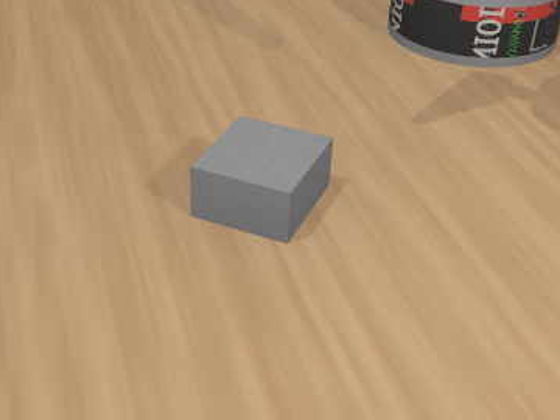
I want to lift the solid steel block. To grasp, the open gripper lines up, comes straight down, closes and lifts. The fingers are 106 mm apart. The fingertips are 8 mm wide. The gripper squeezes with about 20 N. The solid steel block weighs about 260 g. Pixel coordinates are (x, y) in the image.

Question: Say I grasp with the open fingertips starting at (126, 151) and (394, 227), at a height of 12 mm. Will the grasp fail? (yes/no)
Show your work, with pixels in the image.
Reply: Way in: clear.
The fingers overlap it by 9 mm from their tips.
Width at the pads: 37 mm
Once gripped, the pads press on it head-on.
Weight: about 260 g
Center of mass: (262, 176), 10 mm horizontally from the middle of where it's gripped
The pads can hold that.
Answer: no
